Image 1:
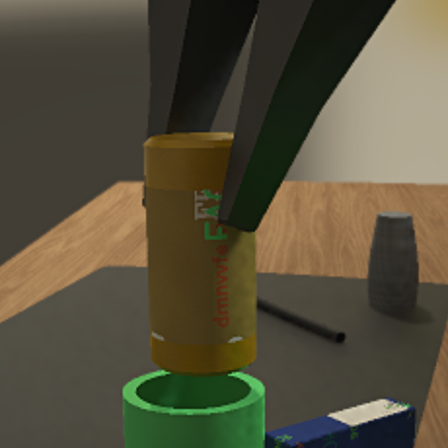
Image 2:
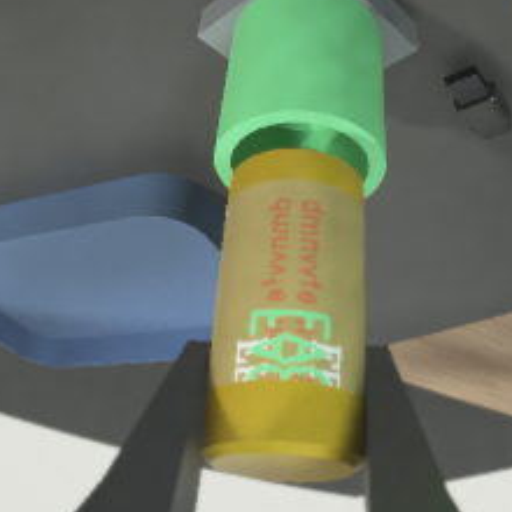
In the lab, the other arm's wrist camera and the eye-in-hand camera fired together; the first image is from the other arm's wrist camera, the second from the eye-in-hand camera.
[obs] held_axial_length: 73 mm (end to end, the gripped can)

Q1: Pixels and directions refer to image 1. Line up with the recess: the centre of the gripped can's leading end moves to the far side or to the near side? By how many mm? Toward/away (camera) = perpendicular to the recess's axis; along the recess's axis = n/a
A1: near side, 2.6 mm
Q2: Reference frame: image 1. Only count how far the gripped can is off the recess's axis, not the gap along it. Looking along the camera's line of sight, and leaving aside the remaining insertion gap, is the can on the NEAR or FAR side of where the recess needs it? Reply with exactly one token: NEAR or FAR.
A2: FAR
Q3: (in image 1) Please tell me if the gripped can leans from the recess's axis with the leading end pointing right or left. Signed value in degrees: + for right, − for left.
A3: 0
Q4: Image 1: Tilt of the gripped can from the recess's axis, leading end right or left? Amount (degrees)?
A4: 0°
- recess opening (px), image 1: (193, 389)
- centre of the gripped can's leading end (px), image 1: (203, 362)
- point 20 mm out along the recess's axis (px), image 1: (192, 329)
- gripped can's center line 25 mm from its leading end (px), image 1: (202, 286)
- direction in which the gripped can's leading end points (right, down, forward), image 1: [0.03, 0.94, 0.34]
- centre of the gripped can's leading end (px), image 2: (297, 183)
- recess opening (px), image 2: (299, 167)
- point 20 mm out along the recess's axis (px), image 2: (296, 231)
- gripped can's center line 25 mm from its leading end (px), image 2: (292, 269)
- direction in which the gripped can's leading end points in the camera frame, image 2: [0.02, -0.82, 0.57]
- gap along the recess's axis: 8.4 mm
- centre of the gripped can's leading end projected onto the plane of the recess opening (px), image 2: (298, 157)
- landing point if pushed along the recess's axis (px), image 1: (204, 386)
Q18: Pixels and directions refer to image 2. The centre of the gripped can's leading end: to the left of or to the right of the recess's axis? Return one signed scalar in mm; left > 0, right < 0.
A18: +0.3
